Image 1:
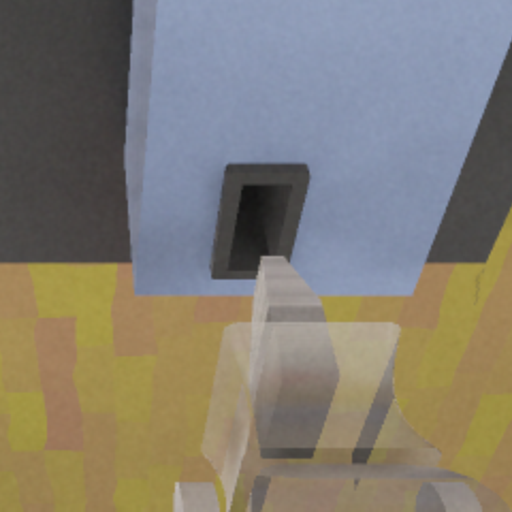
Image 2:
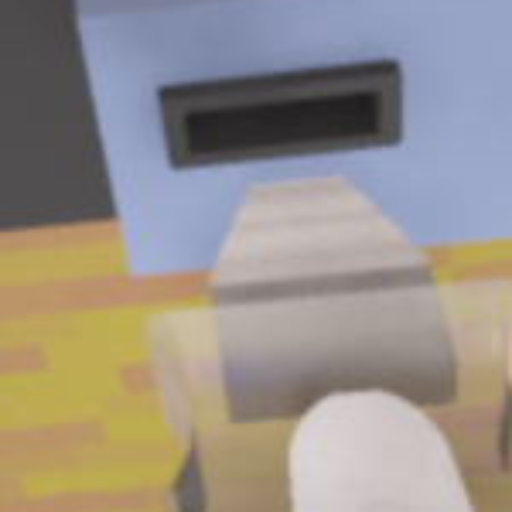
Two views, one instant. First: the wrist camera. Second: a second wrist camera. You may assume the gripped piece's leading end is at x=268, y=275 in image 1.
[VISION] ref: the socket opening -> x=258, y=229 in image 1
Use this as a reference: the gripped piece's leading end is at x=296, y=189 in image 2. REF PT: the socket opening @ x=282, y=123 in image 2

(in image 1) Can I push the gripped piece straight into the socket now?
Yes. It's lined up and straight, so guide it straight in.
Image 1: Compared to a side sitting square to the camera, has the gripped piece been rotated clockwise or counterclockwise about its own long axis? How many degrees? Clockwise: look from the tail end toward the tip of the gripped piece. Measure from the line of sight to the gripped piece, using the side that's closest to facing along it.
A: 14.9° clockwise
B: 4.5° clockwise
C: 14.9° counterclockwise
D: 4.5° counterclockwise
A
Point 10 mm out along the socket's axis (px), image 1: x=271, y=290
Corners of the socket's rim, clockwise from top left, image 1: x=242, y=184, x=292, y=184, x=272, y=270, x=227, y=270
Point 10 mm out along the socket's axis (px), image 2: x=301, y=210
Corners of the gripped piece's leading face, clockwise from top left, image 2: x=251, y=185, x=341, y=175, x=342, y=193, x=252, y=203
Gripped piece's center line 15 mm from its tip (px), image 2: x=329, y=339
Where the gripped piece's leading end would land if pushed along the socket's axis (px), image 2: x=282, y=123
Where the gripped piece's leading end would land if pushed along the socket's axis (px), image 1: x=258, y=229
